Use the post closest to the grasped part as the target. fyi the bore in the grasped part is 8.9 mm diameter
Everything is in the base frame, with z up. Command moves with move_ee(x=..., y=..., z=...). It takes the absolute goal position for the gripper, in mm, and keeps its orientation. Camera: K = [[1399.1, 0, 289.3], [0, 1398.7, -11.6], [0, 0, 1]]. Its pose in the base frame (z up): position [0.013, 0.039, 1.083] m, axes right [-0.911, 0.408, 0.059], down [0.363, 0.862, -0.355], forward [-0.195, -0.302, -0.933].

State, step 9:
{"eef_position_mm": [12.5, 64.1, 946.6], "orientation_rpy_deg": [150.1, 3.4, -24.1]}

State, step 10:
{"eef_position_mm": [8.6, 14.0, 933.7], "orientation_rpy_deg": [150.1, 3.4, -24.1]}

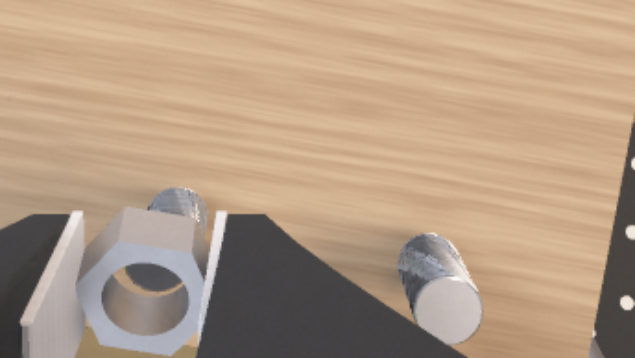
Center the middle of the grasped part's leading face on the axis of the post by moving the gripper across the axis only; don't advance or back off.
move_ee(x=9.0, y=14.8, z=933.3)
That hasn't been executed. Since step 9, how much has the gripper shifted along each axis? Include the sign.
[-3.9, -50.1, -12.9]
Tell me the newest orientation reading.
[150.1, 3.4, -24.1]
